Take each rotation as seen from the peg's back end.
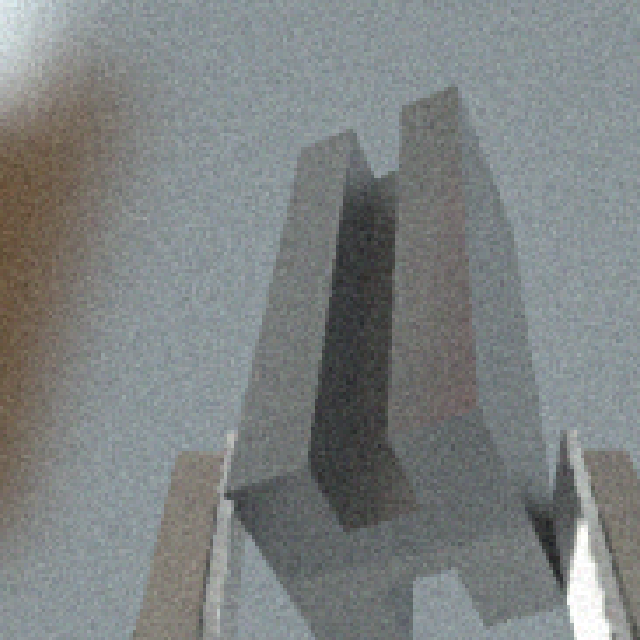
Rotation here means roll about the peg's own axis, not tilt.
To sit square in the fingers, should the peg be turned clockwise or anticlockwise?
clockwise

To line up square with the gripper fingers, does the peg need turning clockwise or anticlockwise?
clockwise
